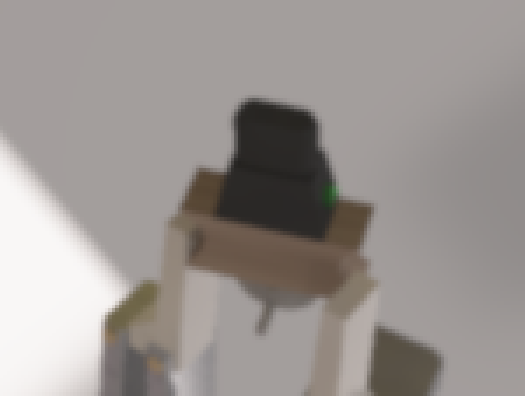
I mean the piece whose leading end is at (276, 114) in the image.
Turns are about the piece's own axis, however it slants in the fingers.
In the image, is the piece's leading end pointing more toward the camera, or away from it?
Toward
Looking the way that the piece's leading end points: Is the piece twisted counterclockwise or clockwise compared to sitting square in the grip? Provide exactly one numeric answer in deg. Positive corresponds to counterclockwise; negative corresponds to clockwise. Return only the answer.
-18
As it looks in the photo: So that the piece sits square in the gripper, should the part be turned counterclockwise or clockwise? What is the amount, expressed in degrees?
Clockwise, 18 degrees
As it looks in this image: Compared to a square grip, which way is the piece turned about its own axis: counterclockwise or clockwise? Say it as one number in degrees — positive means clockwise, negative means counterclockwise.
-18
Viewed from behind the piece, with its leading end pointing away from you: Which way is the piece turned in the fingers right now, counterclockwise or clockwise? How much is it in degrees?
Clockwise, 18 degrees
